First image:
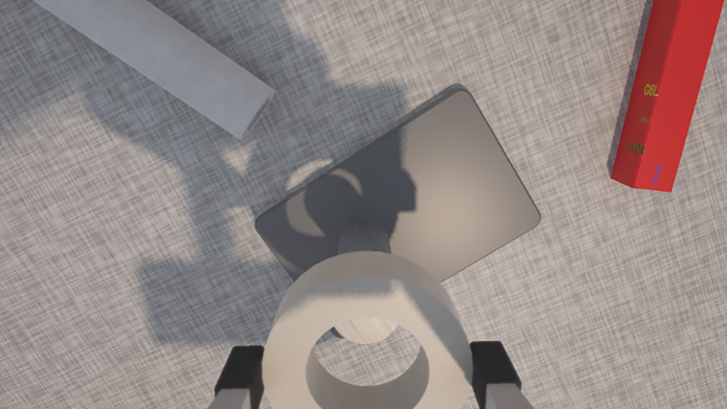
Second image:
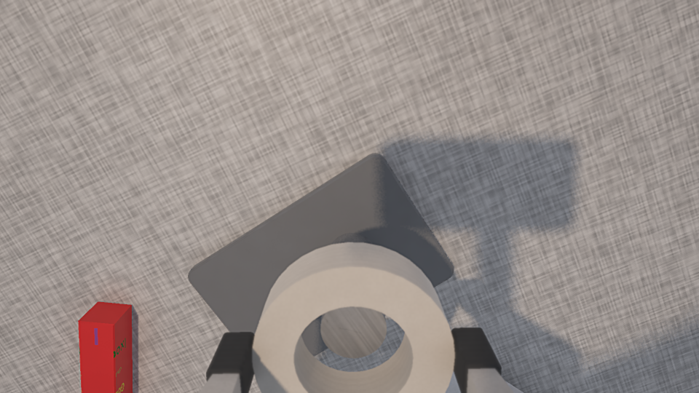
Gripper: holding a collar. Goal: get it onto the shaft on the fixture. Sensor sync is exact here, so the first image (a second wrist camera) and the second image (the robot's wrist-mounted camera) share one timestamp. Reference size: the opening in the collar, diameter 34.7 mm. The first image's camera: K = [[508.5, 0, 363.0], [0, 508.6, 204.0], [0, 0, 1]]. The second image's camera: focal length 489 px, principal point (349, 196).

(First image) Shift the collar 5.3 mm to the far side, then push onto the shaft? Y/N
No. That move goes the wrong way. Move the collar 5.3 mm to the near side. Then push it straight on.
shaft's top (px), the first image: (365, 312)
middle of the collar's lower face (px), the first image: (366, 338)
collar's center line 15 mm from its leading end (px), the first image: (367, 365)
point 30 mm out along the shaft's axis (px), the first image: (366, 364)
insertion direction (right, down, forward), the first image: [0.00, -0.26, 0.96]
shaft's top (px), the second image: (353, 329)
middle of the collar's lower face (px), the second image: (352, 326)
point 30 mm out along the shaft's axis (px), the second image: (354, 385)
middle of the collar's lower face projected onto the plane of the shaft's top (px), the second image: (352, 315)
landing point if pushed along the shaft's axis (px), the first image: (366, 327)
